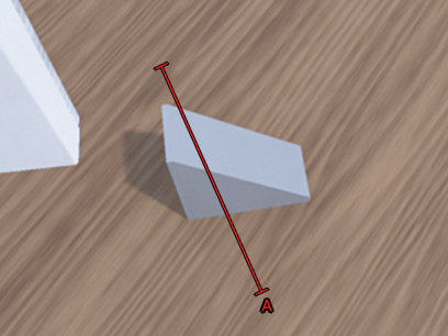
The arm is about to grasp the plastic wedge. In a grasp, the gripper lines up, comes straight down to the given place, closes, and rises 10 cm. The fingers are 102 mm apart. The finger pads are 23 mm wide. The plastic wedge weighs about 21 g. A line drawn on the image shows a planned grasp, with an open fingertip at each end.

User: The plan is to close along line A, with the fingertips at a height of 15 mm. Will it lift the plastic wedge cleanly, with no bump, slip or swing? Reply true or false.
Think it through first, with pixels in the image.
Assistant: Open fingertips: (161, 66) and (261, 291)
Way in: clear.
The fingers overlap it by 25 mm from their tips.
Width at the pads: 27 mm
Once gripped, the pads press on it head-on.
Weight: about 21 g
Center of mass: (223, 167), 8 mm horizontally from the middle of where it's gripped
The pads can hold that.
Answer: true
